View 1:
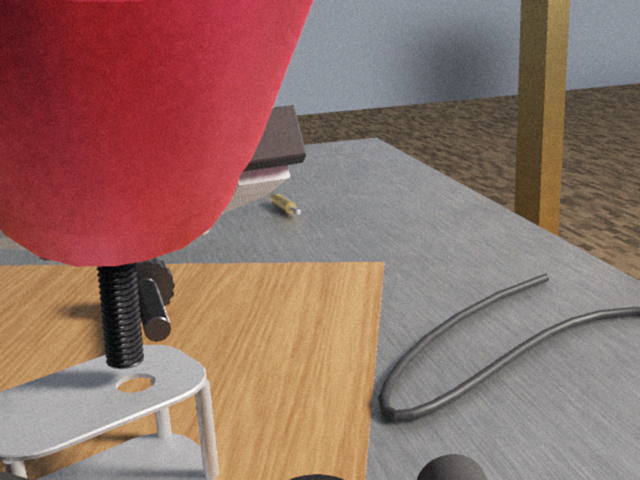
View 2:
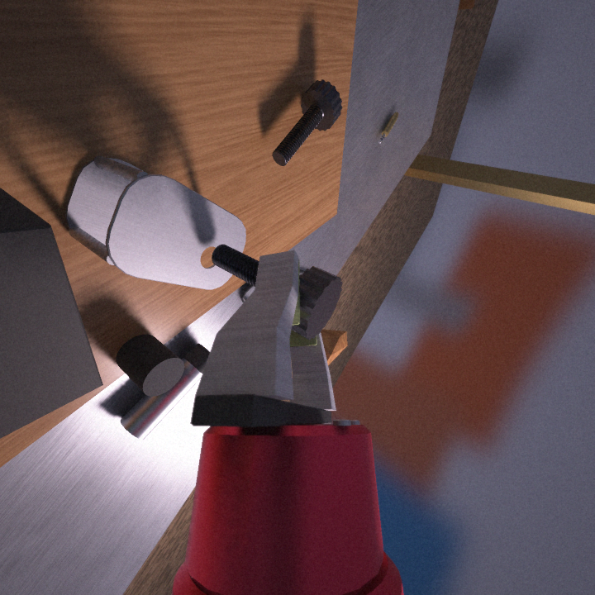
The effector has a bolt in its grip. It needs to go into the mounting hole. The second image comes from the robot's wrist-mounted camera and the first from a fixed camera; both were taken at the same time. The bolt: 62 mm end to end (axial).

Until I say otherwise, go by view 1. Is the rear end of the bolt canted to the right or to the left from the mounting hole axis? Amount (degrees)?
Right, 3°

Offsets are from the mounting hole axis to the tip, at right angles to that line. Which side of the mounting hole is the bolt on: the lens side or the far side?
the far side

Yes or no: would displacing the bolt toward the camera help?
Yes

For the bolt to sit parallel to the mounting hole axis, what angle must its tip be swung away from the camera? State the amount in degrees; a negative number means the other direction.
0
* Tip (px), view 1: (125, 361)
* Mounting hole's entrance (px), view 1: (135, 382)
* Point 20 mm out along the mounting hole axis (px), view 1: (127, 324)
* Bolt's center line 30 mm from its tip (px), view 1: (116, 271)
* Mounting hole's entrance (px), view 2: (210, 257)
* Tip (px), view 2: (220, 254)
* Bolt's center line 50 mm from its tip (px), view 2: (300, 296)
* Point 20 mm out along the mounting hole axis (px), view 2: (237, 271)
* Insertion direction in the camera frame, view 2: [-0.80, -0.41, 0.43]
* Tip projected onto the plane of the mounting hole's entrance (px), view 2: (211, 250)
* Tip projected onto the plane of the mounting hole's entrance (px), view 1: (128, 379)
